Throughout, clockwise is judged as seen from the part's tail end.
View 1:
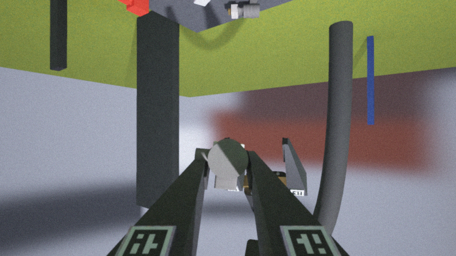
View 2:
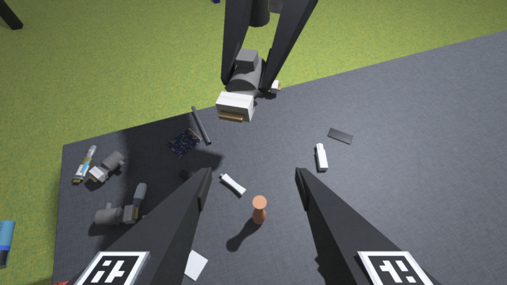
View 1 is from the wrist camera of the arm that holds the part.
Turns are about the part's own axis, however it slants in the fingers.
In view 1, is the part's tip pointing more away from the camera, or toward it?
away

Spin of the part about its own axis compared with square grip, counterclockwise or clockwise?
clockwise
